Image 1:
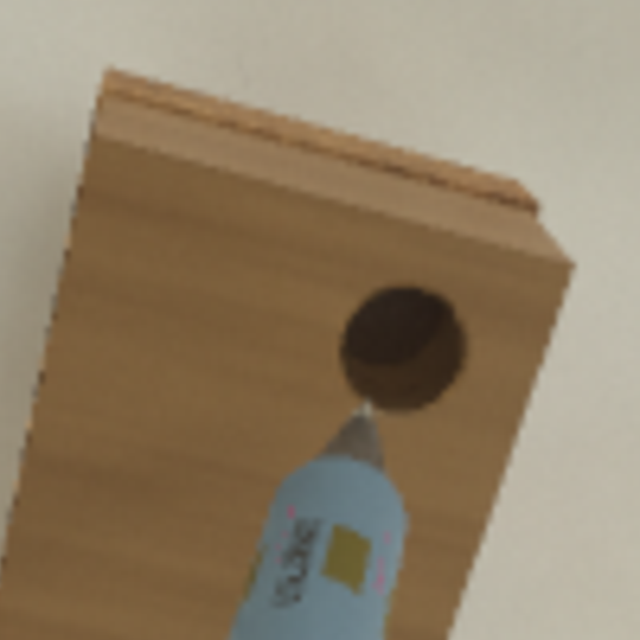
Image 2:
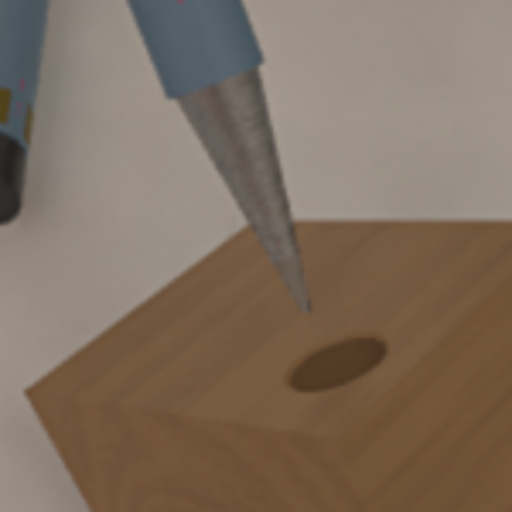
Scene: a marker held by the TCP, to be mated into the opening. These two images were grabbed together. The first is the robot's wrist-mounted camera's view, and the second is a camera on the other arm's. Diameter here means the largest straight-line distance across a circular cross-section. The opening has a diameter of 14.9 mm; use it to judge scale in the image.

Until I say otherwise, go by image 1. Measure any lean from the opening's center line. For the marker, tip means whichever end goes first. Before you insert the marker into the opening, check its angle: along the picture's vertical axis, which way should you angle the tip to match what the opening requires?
Down
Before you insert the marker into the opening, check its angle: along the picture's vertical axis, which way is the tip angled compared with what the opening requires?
Up
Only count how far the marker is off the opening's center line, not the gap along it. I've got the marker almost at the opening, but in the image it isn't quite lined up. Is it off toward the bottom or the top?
bottom
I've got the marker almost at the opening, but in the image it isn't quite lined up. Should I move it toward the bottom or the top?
top
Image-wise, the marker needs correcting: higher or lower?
Higher
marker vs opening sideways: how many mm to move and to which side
4.5 mm, right
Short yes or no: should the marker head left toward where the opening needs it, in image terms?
No
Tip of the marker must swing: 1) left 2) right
1
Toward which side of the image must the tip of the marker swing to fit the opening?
Left
